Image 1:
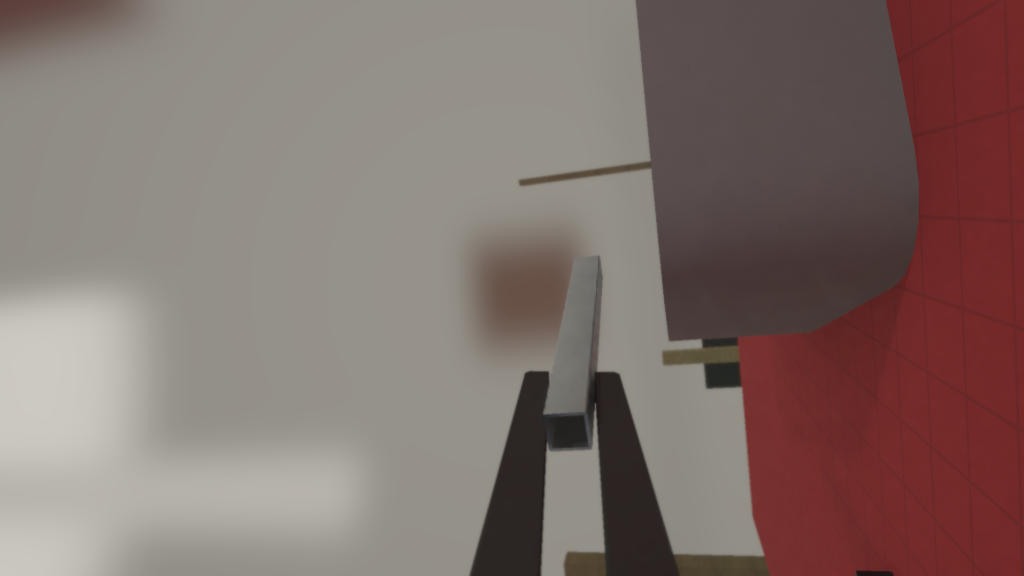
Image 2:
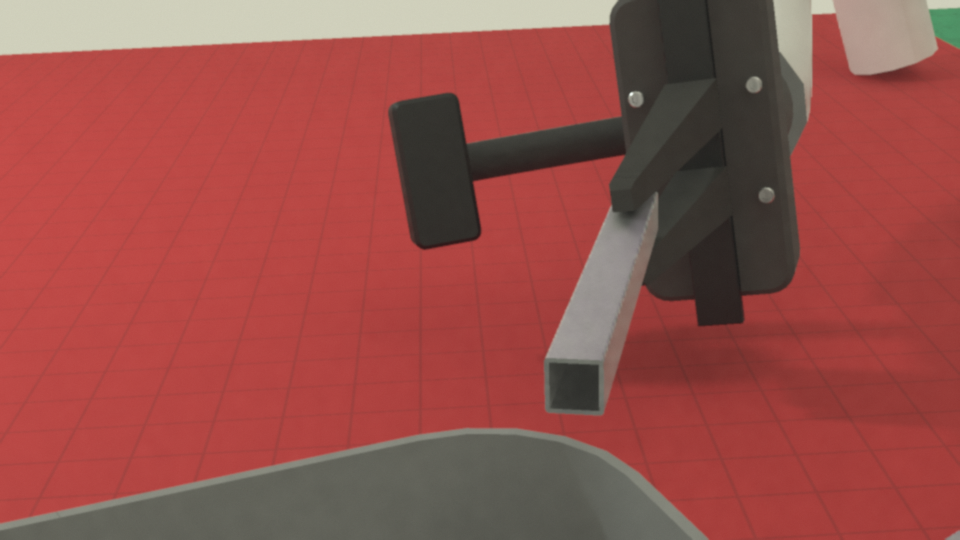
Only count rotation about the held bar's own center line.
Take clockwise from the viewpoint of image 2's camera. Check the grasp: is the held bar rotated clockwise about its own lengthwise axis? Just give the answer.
yes
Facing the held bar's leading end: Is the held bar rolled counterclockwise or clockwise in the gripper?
clockwise
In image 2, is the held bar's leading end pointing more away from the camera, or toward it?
toward
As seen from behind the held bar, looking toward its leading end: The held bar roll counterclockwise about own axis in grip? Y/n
yes
